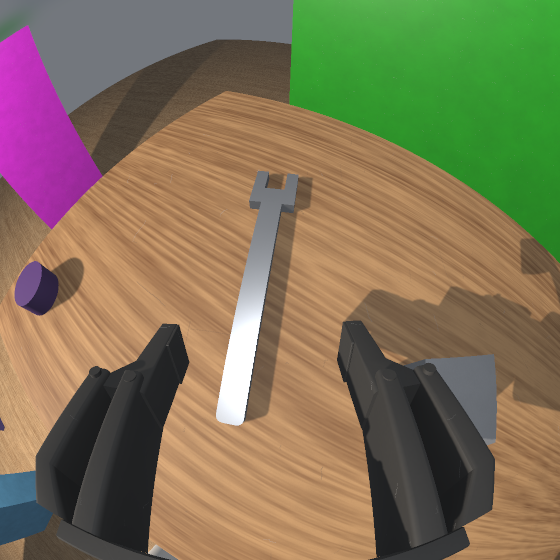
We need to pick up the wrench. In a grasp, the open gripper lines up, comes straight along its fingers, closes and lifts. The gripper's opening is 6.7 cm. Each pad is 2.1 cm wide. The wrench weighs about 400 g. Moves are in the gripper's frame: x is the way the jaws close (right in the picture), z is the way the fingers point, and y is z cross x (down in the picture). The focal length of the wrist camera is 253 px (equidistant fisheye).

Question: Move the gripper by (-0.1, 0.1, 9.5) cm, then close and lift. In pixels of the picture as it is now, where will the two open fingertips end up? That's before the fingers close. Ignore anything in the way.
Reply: (220, 266) and (308, 264)

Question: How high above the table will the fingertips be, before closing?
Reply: 1.2 cm

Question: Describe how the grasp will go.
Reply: It's held firmly, and lifts cleanly.

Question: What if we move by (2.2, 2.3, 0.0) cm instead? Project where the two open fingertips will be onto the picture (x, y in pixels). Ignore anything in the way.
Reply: (238, 381) and (374, 374)

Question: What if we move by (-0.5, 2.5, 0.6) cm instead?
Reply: (190, 373) and (321, 373)

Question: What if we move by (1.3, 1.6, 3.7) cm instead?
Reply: (229, 326) and (344, 322)

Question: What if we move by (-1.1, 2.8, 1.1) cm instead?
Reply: (183, 370) and (308, 370)

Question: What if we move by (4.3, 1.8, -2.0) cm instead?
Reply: (284, 408) and (429, 389)

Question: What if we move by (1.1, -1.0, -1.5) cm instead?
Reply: (195, 349) and (379, 343)

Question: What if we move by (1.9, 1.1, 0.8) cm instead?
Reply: (232, 352) and (369, 346)

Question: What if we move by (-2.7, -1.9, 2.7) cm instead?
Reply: (145, 280) and (274, 277)
